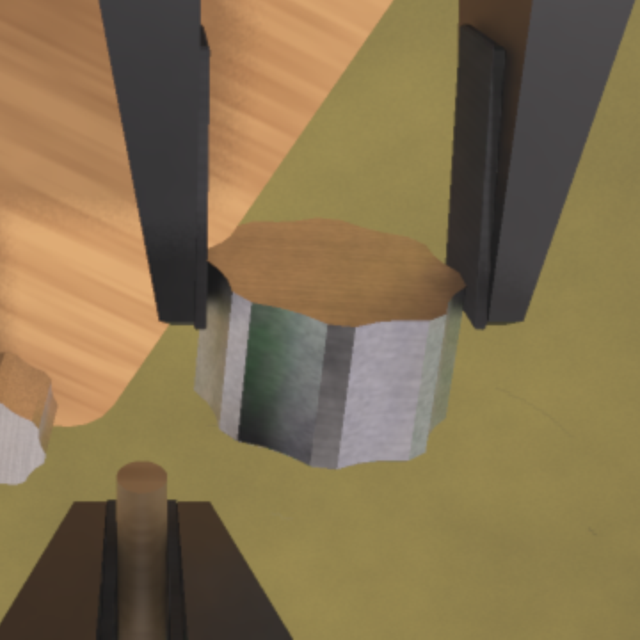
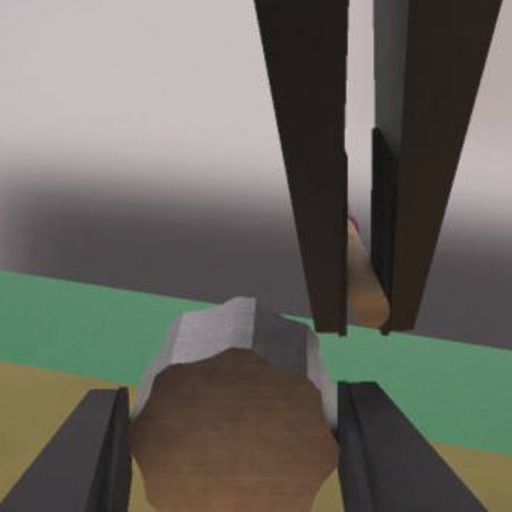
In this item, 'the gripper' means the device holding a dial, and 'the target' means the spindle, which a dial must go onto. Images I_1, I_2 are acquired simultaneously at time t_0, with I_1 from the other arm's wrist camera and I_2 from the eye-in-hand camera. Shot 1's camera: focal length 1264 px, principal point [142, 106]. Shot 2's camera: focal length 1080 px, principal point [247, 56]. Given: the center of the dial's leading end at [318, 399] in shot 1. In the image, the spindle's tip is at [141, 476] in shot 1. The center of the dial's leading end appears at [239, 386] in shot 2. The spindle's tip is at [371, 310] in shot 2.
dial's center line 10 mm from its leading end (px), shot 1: [328, 320]

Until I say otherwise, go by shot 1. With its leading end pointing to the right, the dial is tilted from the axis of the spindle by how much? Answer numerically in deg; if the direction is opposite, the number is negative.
-4
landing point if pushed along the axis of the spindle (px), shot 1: [316, 422]
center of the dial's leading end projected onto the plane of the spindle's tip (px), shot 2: [238, 377]
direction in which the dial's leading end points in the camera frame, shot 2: [0.04, -0.19, 0.98]

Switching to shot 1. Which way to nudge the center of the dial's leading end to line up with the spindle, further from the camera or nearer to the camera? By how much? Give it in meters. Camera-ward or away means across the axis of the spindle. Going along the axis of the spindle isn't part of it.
0.0116 m nearer

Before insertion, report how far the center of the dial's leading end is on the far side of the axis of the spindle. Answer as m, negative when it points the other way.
0.0116

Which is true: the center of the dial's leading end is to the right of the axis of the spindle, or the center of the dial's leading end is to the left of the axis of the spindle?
right

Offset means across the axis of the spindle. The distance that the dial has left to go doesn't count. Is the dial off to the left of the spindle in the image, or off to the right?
It's off to the right.
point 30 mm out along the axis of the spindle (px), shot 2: [404, 398]

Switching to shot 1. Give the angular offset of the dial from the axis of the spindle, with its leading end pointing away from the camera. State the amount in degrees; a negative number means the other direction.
-4

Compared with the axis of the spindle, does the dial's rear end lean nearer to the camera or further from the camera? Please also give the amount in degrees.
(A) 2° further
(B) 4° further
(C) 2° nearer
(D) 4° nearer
B
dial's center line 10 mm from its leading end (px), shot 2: [235, 421]
